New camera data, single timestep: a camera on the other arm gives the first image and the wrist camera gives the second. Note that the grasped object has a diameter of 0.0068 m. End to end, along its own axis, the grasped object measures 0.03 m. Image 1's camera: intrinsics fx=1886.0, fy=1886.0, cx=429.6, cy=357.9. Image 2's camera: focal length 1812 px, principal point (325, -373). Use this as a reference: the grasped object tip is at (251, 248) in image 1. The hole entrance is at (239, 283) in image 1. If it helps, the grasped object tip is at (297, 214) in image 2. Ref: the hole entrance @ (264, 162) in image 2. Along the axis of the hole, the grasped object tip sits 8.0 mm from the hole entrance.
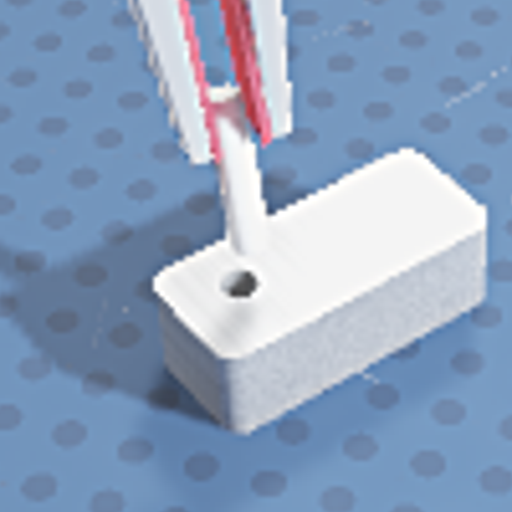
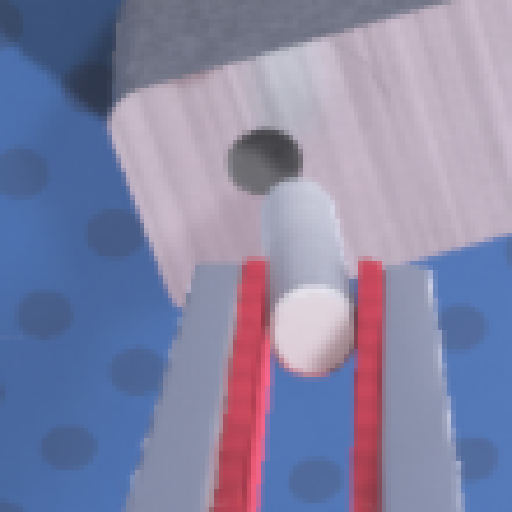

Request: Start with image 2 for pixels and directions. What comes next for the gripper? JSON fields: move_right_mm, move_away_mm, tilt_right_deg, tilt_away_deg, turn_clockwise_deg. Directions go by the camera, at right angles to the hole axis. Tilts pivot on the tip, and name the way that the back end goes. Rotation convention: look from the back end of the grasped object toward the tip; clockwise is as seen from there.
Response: {"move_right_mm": -2.6, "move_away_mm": -0.4, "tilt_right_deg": -1, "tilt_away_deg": 19, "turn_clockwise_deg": 0}

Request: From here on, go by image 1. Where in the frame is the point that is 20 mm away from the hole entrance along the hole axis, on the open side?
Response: (232, 202)

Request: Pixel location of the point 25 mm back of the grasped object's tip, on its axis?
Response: (227, 119)

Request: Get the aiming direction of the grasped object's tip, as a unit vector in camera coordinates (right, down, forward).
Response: [0.12, 0.86, 0.50]

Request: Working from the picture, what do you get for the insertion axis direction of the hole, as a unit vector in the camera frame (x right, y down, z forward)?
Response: [-0.01, 0.67, 0.74]

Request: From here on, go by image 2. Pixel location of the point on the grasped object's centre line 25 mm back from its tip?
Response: (310, 310)

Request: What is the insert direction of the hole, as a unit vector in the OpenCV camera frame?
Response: [-0.07, -0.30, 0.95]

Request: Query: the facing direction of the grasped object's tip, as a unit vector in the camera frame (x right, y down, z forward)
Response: [-0.06, 0.03, 1.00]

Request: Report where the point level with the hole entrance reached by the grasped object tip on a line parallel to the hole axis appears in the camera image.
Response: (292, 163)

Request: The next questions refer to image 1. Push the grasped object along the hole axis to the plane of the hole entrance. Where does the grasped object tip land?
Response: (254, 280)

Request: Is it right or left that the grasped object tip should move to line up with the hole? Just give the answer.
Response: left

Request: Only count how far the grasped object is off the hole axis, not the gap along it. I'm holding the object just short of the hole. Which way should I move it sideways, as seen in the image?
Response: Left.
